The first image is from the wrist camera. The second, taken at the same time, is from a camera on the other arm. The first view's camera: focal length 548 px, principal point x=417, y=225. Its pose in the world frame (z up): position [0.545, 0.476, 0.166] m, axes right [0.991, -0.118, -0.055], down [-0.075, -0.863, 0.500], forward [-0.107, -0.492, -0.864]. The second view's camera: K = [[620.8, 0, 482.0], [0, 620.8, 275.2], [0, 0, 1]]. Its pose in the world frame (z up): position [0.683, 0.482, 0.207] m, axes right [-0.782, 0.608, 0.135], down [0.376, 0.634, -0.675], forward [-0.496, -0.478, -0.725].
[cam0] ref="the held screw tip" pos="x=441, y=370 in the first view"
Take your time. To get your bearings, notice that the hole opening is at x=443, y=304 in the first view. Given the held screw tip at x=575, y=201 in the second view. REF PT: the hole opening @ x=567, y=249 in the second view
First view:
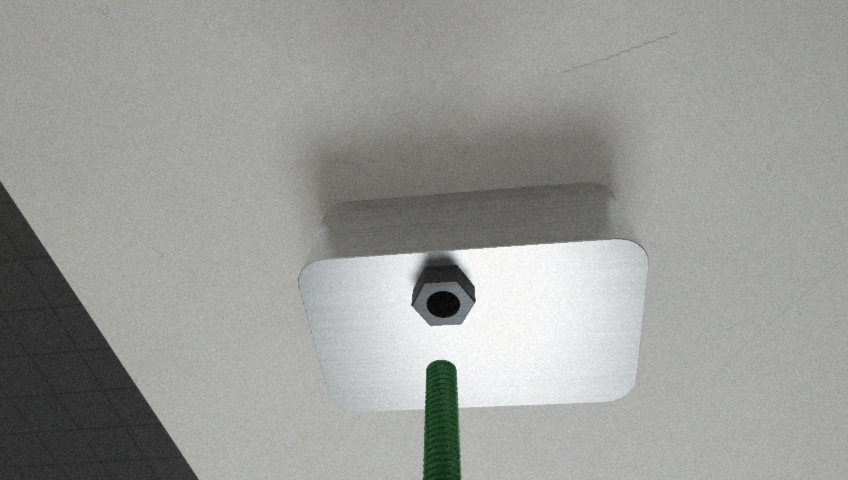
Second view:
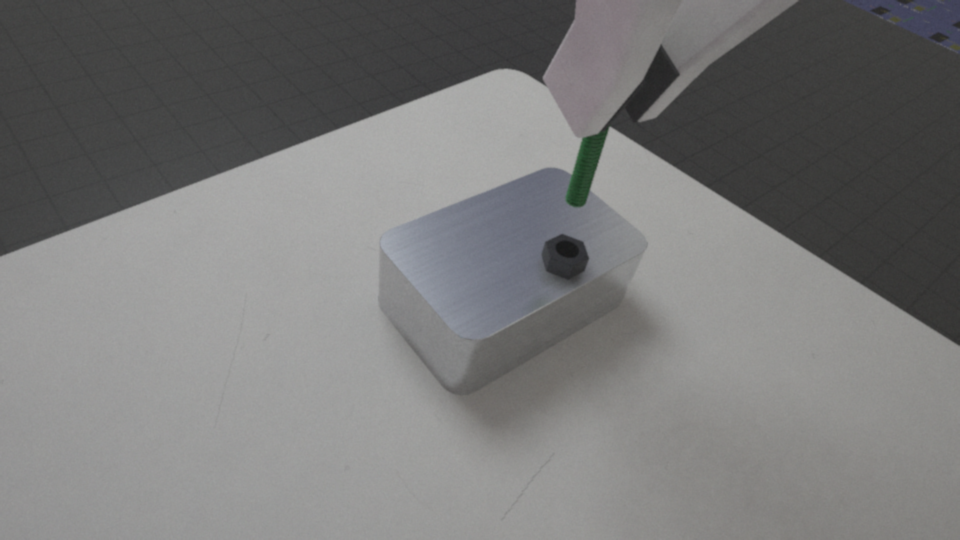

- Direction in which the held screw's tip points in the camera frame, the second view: [-0.12, 0.67, 0.74]
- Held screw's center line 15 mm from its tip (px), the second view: x=585, y=168

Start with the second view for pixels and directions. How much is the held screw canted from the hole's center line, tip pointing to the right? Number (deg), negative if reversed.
0.9
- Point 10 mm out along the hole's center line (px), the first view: x=442, y=328
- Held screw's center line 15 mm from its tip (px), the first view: x=441, y=418

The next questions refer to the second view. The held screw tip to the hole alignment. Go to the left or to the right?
Right
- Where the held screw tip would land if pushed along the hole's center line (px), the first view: x=442, y=314
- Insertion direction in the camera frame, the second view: [-0.14, 0.68, 0.73]

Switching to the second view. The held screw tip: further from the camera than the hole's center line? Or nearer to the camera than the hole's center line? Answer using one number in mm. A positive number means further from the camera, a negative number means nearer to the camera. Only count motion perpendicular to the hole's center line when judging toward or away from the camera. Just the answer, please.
2.5
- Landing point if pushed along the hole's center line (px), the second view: x=561, y=243
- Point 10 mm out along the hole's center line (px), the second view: x=573, y=230
